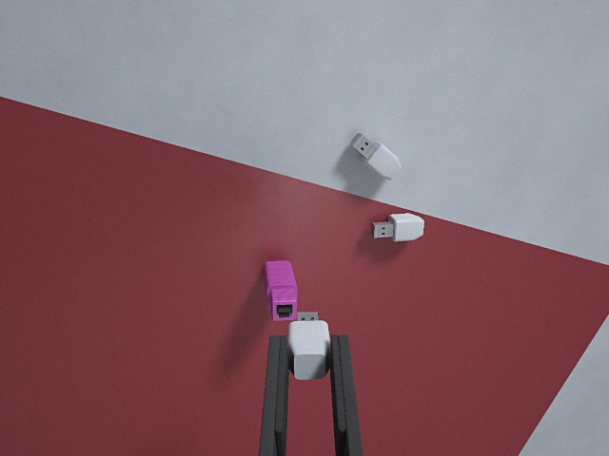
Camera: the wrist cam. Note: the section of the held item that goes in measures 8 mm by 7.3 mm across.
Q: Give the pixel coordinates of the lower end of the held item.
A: (307, 320)
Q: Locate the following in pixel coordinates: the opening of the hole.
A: (284, 311)
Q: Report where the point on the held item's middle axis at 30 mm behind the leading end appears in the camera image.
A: (309, 365)
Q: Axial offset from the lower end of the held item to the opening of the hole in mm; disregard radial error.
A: 44.9 mm
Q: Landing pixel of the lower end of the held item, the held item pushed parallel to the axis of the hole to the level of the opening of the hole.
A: (293, 268)
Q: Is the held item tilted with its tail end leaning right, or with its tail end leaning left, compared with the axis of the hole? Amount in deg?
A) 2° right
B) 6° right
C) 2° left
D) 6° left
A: D
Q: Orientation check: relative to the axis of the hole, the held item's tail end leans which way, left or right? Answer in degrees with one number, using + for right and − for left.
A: -6
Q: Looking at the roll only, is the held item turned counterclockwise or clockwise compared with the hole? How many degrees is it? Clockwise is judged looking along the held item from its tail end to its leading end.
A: Counterclockwise, 3°
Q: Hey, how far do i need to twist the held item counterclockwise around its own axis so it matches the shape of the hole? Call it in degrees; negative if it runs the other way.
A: -3
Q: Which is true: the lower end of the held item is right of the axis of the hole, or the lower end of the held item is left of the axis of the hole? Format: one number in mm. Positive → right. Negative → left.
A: 9.2
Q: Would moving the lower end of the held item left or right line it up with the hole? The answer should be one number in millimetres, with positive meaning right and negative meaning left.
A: -9.2
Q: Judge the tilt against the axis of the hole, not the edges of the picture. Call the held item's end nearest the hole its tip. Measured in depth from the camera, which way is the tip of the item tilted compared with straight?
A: Away from the camera
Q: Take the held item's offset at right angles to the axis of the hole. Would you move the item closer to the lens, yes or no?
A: No
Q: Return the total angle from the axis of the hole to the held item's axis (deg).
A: 10°
